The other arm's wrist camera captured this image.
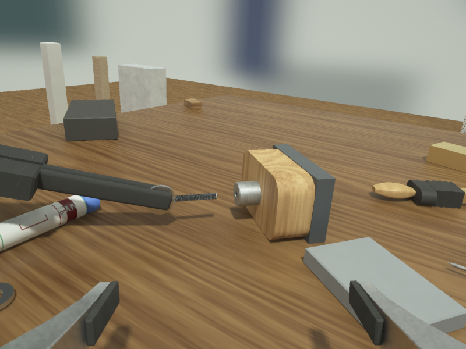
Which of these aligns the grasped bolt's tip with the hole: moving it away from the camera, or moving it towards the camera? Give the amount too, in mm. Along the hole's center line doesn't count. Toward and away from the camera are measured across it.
0.0 mm
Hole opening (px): (236, 194)
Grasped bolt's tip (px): (216, 195)
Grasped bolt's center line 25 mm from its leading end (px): (172, 198)
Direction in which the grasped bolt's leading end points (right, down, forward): [0.96, -0.05, 0.27]
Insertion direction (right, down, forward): [0.96, -0.05, 0.27]
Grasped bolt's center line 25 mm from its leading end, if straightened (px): (172, 198)
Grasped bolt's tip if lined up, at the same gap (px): (216, 195)
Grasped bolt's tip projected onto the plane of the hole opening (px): (236, 194)
